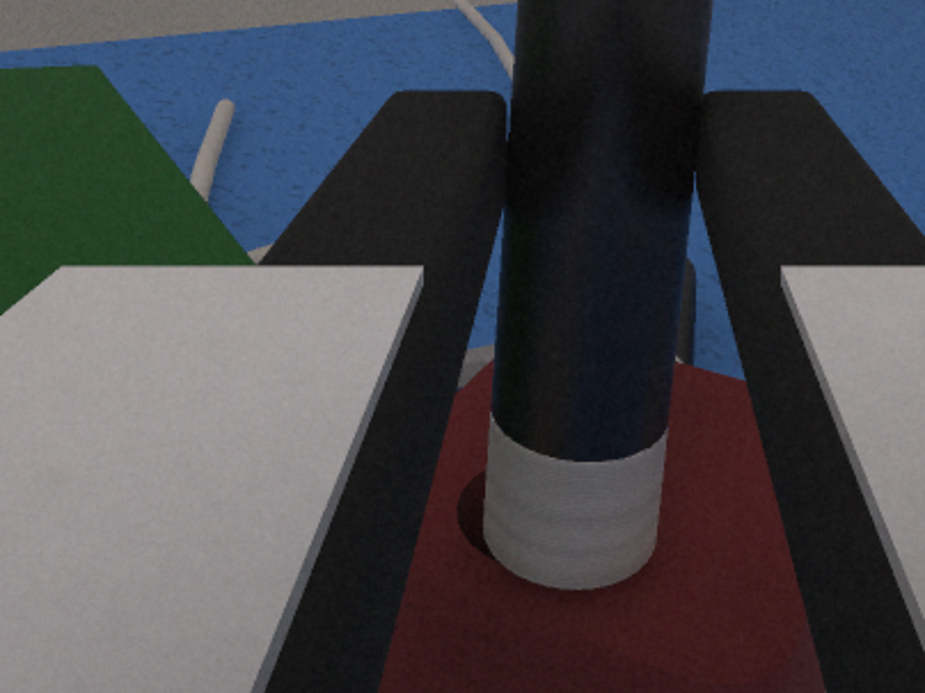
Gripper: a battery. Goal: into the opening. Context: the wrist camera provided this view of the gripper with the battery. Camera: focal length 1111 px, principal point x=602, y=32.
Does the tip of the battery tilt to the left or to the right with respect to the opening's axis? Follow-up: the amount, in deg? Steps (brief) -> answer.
Tip at x=569, y=530
50 mm back along its center line: x=603, y=138
If it were straight, that would be at x=600, y=138
The difference has a component of 3.4 px to the right
At about 9.02 px/mm, that's 3.4 / 9.02 = 0.4 mm
Its tail end leans asin(0.4 / 50) = 0° that way
Answer: 0 degrees

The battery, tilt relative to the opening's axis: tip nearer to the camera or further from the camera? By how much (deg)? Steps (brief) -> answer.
Tip at x=569, y=530
50 mm back along its center line: x=603, y=138
If it were straight, that would be at x=600, y=138
The difference has a component of 0.0 px further from the camera
At about 2.88 px/mm, that's 0.0 / 2.88 = 0.0 mm
Its tail end leans asin(0.0 / 50) = 0° that way
Answer: 0 degrees

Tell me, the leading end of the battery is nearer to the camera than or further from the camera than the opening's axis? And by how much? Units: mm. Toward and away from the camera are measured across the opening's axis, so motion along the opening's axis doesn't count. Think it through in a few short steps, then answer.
Tip at x=569, y=530, opening at x=547, y=510
Gap along the axis ≈ 1.5 mm
Pushed straight in, it lands at x=568, y=540
Its miss has a component of 29.0 px nearer to the camera
Scale that way ≈ 5.34 px/mm
Offset = 29.0 / 5.34 = 5.4 mm
Answer: 5.4 mm nearer
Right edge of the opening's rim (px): x=636, y=516
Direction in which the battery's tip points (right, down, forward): [-0.08, 0.97, 0.23]
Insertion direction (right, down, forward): [-0.07, 0.97, 0.23]
